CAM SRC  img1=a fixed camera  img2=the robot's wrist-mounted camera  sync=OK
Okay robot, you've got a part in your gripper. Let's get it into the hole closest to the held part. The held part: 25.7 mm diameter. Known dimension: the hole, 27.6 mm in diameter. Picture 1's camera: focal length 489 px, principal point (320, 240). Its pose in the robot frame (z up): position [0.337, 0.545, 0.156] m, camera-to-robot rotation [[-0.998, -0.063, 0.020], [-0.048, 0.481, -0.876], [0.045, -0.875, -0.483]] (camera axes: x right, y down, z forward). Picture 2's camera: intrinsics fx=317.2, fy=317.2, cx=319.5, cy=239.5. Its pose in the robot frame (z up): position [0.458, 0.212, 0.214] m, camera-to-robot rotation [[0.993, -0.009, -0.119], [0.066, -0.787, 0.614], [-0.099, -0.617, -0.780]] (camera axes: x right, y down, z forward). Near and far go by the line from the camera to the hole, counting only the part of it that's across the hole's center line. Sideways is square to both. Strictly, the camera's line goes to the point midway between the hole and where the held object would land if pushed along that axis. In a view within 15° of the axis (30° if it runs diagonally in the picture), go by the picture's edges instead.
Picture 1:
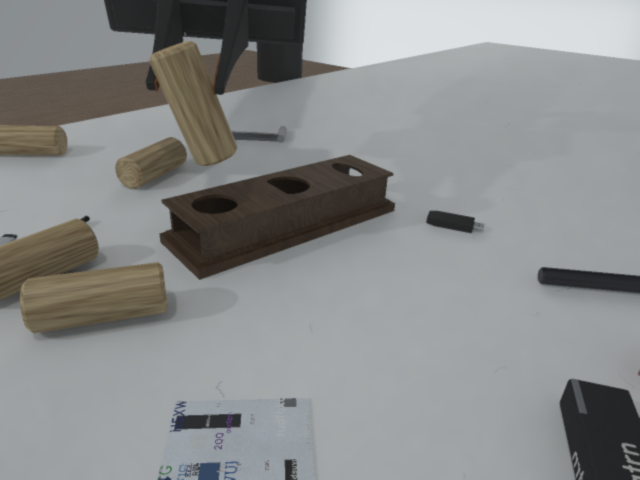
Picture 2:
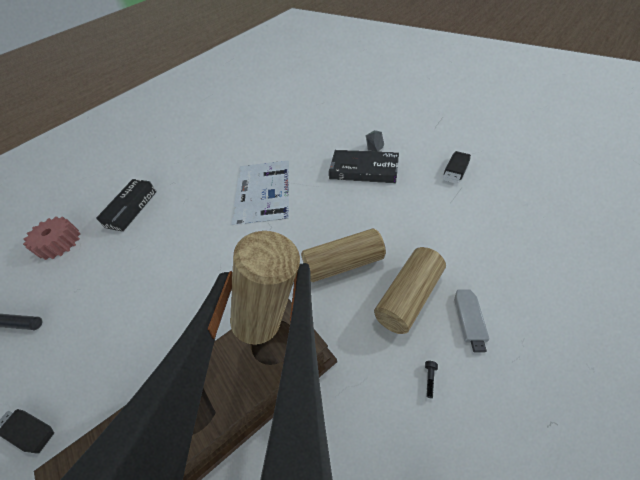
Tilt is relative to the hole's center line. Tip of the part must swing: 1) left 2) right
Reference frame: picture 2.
2

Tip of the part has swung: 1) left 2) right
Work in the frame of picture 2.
1
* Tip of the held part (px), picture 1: (217, 157)
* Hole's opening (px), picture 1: (215, 203)
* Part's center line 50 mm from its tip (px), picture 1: (180, 70)
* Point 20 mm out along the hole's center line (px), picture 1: (212, 172)
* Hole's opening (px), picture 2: (273, 341)
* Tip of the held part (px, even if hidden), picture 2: (255, 321)
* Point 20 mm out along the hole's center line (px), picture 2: (265, 327)
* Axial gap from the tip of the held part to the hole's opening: 29 mm
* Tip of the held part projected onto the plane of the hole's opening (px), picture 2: (267, 342)
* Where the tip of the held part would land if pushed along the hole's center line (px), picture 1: (220, 203)
